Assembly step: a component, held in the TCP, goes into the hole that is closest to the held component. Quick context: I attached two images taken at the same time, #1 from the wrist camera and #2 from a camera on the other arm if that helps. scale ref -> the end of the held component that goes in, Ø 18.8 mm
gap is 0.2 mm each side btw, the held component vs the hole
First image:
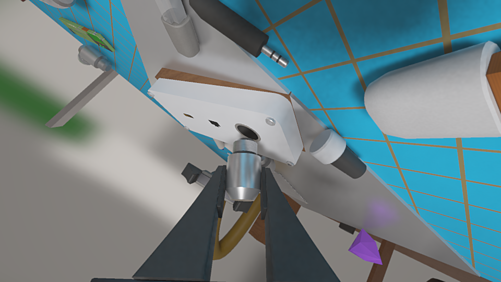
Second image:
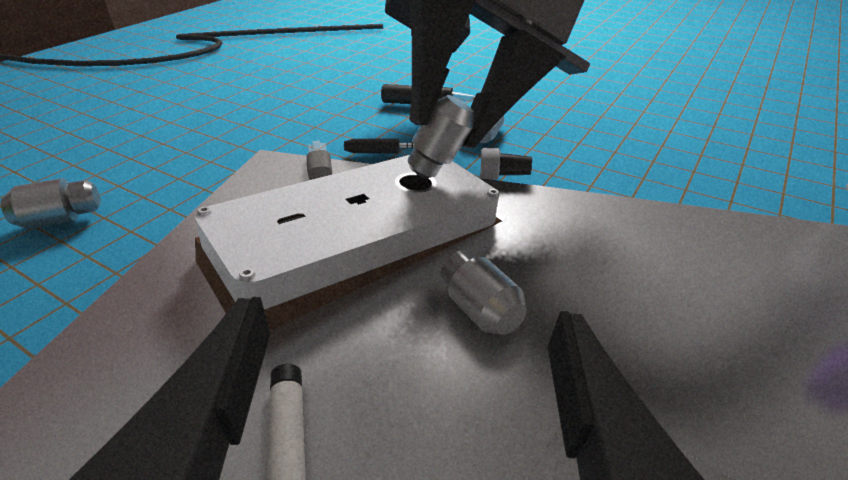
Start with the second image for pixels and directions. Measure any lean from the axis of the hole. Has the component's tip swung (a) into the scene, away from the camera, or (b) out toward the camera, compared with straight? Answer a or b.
b
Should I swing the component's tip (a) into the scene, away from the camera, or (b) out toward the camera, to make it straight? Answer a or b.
a
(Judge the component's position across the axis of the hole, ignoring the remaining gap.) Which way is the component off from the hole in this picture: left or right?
right
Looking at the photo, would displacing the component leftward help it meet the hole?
Yes
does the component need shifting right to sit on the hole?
no
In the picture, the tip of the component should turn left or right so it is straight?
right
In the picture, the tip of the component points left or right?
left
